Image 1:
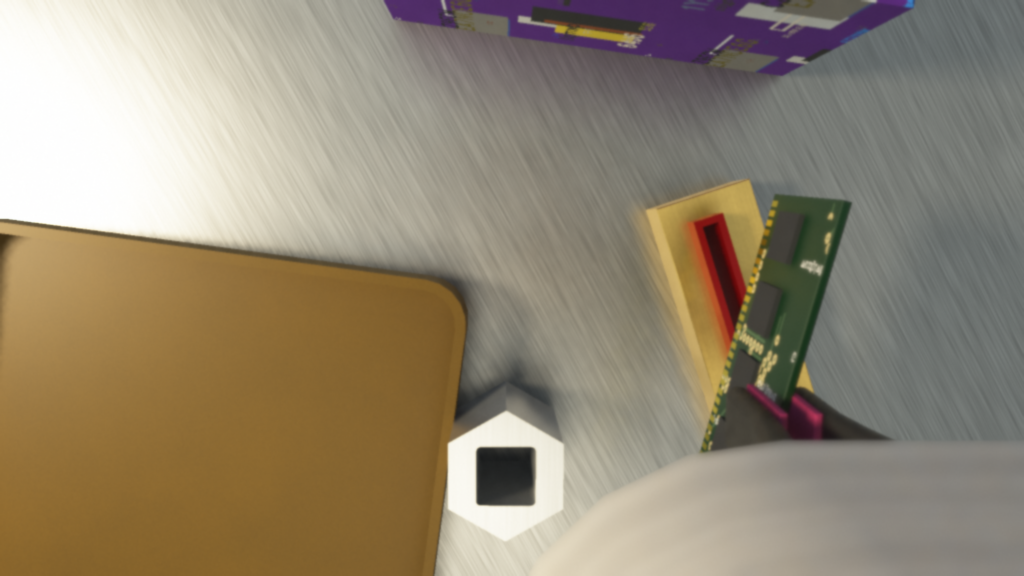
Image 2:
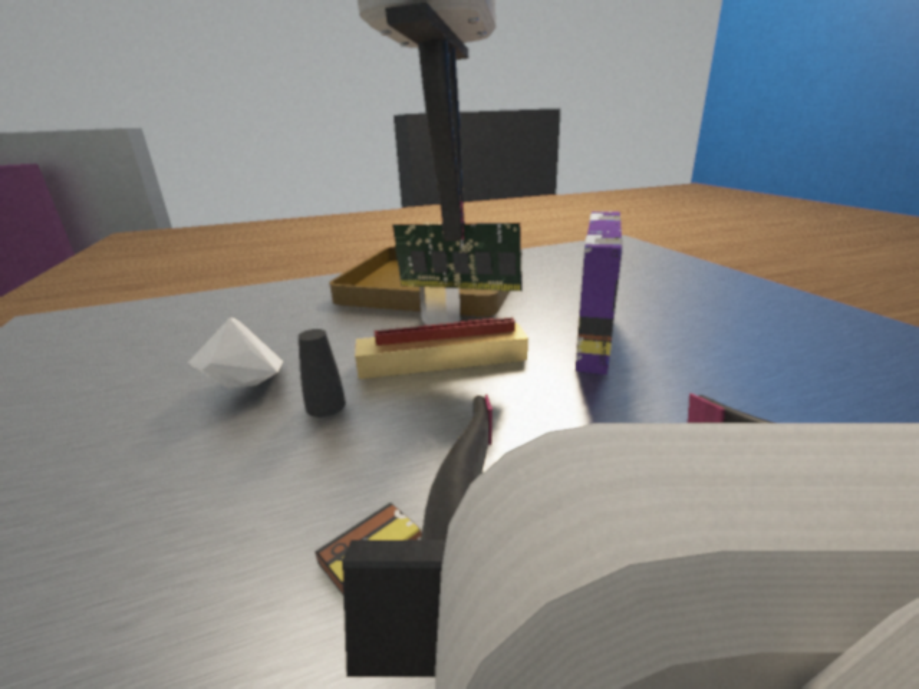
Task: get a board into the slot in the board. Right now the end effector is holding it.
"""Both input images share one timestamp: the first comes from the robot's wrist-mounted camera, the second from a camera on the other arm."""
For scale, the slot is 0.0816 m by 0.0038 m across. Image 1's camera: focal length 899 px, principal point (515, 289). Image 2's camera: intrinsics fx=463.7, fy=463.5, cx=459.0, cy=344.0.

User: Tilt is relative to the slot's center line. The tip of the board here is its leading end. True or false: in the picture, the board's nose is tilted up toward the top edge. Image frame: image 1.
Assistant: True

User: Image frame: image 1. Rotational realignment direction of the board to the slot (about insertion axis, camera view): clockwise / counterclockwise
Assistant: counterclockwise

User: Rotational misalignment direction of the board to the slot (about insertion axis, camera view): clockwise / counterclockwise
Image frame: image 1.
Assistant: clockwise

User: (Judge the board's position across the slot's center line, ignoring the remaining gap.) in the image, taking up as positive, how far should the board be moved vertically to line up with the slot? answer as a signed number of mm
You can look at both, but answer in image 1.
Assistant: -6 mm

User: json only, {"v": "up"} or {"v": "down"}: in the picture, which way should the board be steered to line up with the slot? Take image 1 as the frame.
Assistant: {"v": "down"}

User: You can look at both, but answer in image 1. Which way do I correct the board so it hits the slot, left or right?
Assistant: right

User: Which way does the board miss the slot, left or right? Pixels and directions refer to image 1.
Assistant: left

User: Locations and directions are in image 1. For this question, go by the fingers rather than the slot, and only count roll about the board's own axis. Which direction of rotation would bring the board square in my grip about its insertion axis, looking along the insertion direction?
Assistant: Counterclockwise

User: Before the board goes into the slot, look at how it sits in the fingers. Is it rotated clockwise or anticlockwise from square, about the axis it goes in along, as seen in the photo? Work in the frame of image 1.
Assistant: It's rotated clockwise from square.
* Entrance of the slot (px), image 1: (762, 392)
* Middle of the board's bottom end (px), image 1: (724, 379)
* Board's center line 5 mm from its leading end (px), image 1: (730, 384)
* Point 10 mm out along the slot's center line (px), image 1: (775, 401)
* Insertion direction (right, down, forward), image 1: [-0.02, -0.08, 1.00]
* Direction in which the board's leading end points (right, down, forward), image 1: [0.00, -0.13, 0.99]
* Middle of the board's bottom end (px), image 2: (458, 288)
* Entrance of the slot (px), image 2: (445, 325)
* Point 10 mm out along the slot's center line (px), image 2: (445, 310)
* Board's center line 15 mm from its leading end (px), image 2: (456, 264)
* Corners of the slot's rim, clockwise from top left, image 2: (376, 331), (511, 317), (512, 320), (377, 333)
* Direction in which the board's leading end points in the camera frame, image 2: [0.09, 0.91, 0.42]
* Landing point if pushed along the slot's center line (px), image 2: (459, 317)
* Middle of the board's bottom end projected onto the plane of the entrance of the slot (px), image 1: (704, 365)
